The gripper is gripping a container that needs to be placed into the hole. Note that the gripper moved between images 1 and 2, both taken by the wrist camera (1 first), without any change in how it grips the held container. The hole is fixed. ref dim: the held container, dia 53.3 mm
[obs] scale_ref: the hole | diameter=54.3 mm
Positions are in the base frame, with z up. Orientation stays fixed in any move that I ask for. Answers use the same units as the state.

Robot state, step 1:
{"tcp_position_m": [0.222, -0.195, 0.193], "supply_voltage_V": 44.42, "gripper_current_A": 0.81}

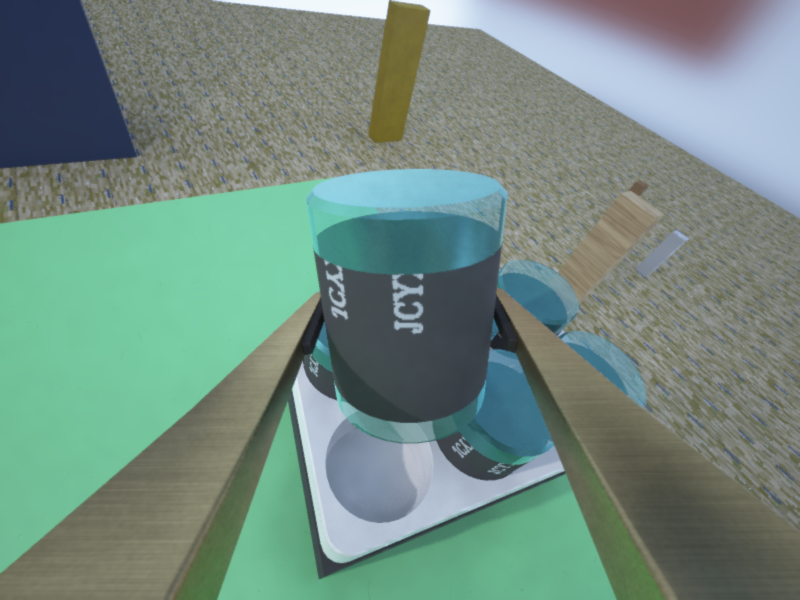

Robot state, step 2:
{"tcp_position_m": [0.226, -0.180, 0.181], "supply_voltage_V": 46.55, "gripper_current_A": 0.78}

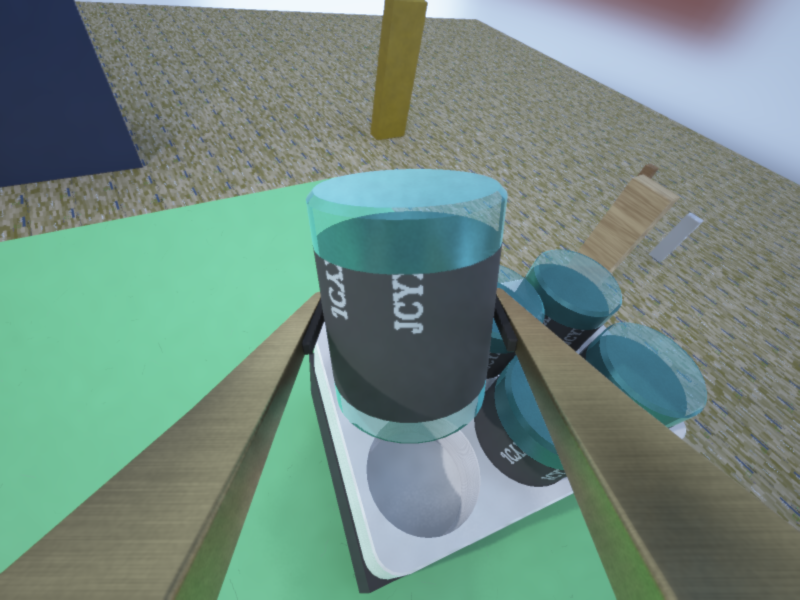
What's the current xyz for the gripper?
[0.226, -0.180, 0.181]
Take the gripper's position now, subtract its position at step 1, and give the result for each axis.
[0.004, 0.015, -0.012]
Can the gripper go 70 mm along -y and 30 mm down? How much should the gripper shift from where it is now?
[0.000, -0.070, -0.030]
